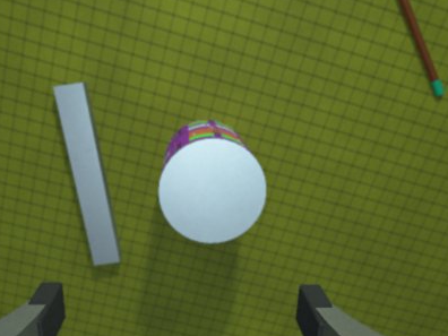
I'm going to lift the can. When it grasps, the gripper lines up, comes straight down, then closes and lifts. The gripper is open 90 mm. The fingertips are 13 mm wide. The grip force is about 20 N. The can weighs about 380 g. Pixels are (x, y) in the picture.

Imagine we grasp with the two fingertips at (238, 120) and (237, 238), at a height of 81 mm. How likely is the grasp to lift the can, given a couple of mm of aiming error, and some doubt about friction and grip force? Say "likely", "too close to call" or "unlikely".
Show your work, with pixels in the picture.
Way in: clear.
The fingers overlap it by 29 mm from their tips.
Width at the pads: 68 mm
Once gripped, the pads press on it about 20° from head-on.
Weight: about 380 g
Center of mass: (208, 174), 21 mm horizontally from the middle of where it's gripped
The pads can hold that.
Answer: likely
